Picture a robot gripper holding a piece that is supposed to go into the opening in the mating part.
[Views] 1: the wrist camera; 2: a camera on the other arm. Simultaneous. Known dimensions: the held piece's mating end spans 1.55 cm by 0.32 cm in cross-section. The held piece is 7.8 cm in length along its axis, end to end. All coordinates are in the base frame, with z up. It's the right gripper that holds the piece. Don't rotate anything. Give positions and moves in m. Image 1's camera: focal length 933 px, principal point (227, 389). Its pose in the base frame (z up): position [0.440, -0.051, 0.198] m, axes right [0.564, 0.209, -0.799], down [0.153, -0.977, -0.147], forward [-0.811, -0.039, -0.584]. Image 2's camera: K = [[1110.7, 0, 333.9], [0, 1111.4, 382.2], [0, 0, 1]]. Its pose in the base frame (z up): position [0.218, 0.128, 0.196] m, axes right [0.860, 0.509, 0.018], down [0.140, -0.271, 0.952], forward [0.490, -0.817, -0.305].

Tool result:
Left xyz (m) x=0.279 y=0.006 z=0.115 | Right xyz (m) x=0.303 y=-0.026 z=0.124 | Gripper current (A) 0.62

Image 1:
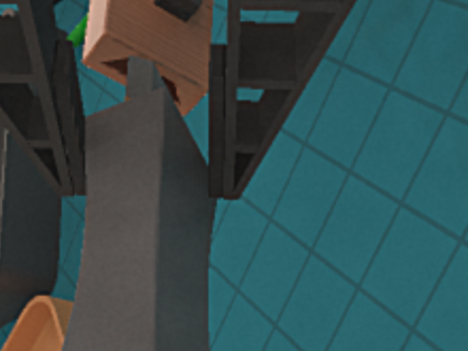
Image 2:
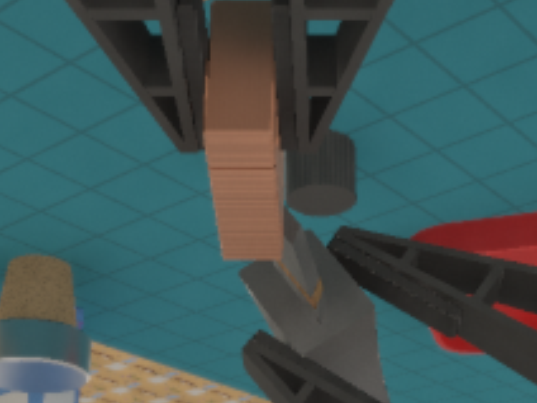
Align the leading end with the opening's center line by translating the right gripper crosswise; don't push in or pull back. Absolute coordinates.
x=0.300 y=-0.027 z=0.125
